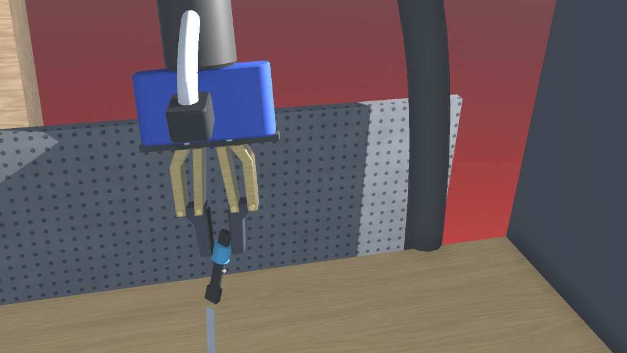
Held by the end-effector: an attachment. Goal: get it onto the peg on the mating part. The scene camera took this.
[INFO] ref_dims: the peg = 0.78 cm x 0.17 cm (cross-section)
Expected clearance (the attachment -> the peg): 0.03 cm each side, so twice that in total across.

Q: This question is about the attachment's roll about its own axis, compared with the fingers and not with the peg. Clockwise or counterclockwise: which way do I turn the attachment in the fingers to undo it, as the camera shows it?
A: counterclockwise
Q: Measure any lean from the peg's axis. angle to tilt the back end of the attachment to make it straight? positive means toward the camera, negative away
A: -2°
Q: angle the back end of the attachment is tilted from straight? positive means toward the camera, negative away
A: +2°
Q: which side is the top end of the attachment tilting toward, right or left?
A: right
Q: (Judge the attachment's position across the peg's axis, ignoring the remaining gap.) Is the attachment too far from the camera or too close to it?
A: Too far from the camera, by 2.6 mm.
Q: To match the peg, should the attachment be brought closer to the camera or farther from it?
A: Closer
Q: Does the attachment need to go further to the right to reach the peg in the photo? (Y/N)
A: N
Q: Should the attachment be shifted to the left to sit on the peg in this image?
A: Yes
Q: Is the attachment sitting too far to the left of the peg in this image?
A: No
